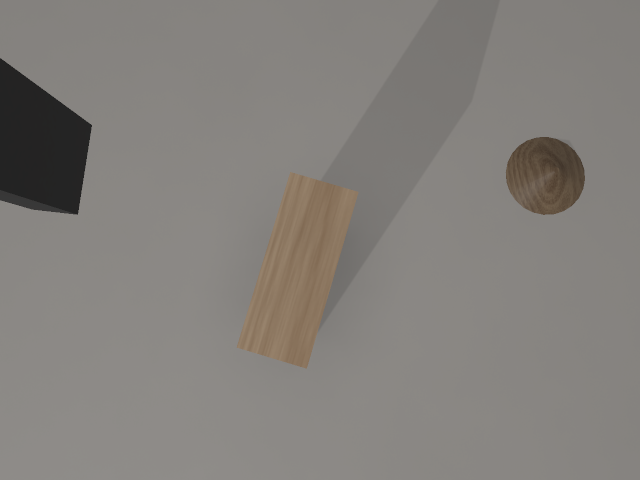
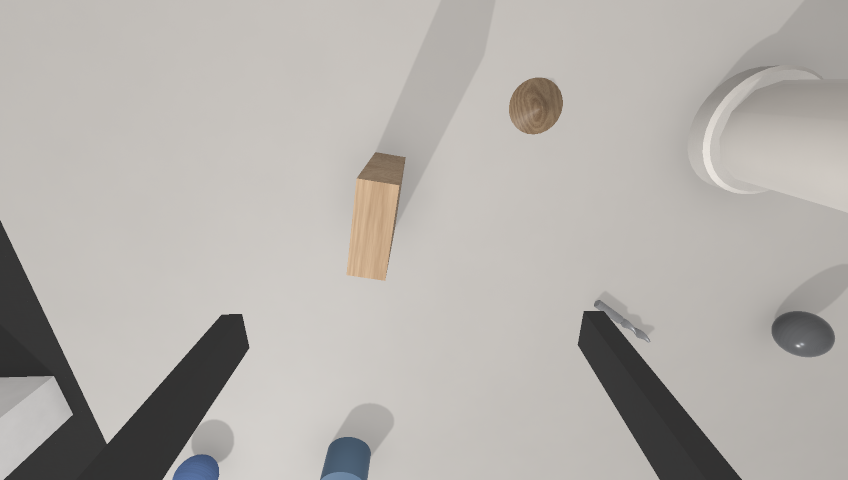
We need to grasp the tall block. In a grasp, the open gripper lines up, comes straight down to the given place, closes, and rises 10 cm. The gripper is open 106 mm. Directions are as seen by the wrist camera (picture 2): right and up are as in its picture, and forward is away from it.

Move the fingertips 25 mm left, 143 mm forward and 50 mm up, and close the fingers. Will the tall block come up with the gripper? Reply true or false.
true
